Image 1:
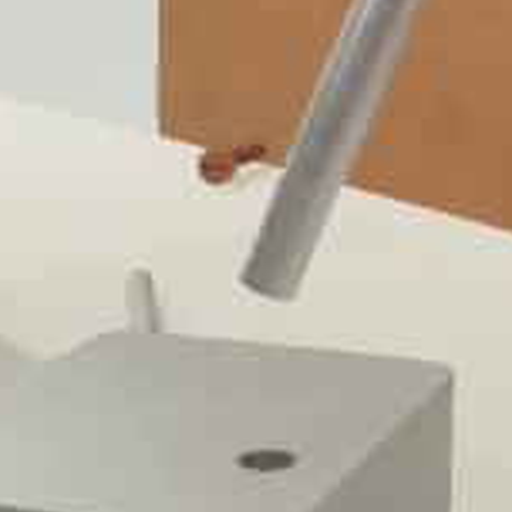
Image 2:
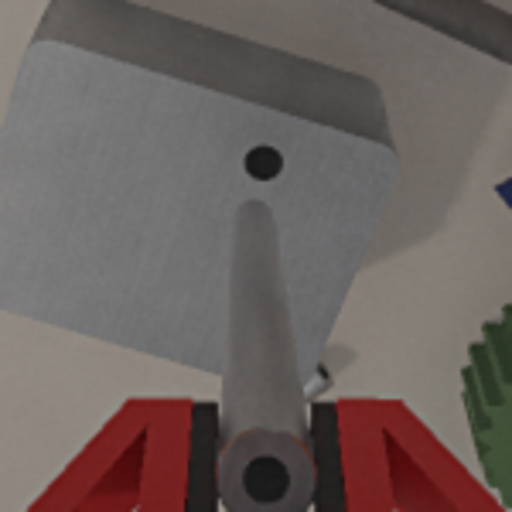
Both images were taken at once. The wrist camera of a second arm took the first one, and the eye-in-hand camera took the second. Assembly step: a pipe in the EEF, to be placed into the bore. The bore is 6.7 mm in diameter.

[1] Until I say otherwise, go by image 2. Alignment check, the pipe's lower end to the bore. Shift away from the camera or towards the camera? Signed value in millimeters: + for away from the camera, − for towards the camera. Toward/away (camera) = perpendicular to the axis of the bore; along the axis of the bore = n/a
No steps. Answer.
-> 0.0
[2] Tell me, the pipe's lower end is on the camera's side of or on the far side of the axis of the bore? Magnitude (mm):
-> 0.0 mm
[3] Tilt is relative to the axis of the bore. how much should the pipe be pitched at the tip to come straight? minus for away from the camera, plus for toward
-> +21°
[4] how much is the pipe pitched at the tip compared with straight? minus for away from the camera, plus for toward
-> -21°
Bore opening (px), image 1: [267, 460]
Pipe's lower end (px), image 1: [266, 288]
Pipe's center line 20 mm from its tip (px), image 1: [337, 118]
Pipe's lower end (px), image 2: [254, 220]
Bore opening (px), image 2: [263, 163]
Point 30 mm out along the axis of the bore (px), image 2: [265, 259]
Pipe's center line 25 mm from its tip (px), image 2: [255, 249]
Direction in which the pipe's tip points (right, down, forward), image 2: [0.04, 0.06, 1.00]
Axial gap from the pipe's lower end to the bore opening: 19.0 mm
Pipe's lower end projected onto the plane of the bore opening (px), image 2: [253, 163]
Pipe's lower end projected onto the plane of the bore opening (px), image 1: [267, 455]
